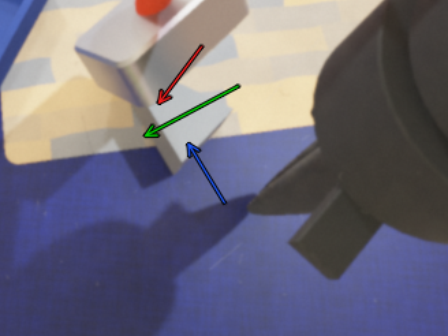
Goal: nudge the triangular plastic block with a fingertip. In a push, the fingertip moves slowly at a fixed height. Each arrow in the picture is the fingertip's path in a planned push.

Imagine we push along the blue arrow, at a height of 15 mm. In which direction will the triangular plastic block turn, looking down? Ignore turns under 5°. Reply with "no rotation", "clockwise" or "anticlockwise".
no rotation
